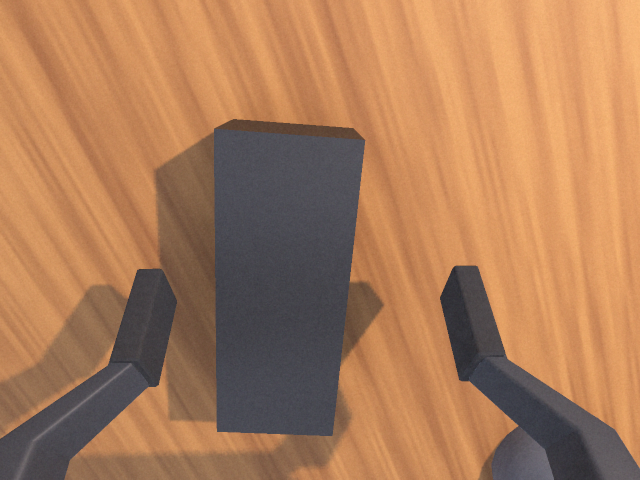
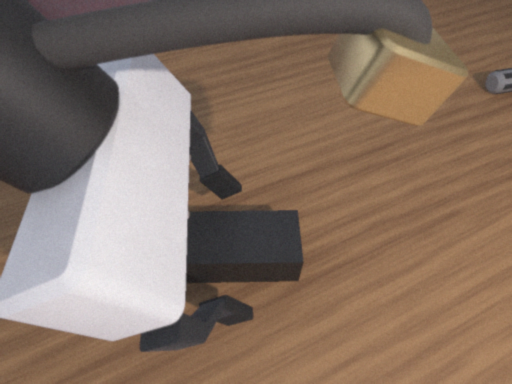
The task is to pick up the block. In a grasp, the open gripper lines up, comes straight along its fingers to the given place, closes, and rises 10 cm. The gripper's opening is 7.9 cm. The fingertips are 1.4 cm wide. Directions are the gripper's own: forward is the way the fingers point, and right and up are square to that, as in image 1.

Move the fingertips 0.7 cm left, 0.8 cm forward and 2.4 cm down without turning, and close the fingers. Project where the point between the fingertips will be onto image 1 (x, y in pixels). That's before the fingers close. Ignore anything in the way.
(288, 304)

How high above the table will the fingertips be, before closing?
1.0 cm

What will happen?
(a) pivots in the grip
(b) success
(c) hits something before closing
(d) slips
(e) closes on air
b

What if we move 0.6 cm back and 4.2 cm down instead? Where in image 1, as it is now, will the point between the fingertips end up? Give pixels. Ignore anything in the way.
(310, 363)

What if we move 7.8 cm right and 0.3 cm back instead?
(580, 290)

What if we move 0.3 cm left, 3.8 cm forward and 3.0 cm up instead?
(299, 117)

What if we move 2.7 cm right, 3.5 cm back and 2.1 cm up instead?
(448, 368)
